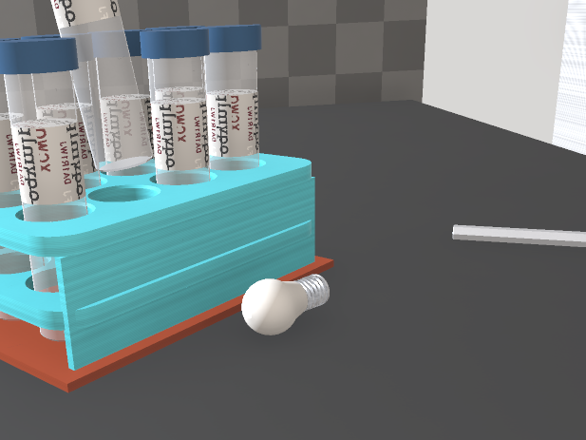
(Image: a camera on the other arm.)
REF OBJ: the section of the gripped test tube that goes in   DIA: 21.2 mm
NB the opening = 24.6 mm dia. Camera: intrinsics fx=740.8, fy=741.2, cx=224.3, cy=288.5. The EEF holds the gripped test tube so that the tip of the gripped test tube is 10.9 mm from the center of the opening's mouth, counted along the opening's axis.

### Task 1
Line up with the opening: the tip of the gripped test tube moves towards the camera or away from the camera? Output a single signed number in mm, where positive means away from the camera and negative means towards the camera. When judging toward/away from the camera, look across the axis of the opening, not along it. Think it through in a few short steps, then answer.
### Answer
Bottom at (125, 163), opening at (124, 193)
Gap along the axis ≈ 10.9 mm
Pushed straight in, it lands at (127, 193)
Its miss has a component of 0.7 px towards the camera
Scale that way ≈ 0.63 px/mm
Offset = 0.7 / 0.63 = 1.1 mm
Final answer: 1.1
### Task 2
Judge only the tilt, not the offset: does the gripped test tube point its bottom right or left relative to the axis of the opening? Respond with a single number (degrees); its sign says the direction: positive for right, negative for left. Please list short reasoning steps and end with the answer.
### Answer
Bottom at (125, 163)
50 mm back along its center line: (88, 18)
If it were straight, that would be at (111, 15)
The difference has a component of 23.3 px left
At about 3.01 px/mm, that's 23.3 / 3.01 = 7.7 mm
Its top leans asin(7.7 / 50) = 9° that way, so its bottom points right
Final answer: 9
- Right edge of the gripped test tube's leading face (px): (150, 158)
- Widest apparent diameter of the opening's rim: 67 px
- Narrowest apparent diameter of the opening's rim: 15 px
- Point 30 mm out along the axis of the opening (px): (116, 109)
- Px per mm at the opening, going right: 2.8
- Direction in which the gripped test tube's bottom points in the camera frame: [0.19, 0.91, 0.37]
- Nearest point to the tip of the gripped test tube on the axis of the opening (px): (121, 163)
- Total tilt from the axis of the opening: 9°
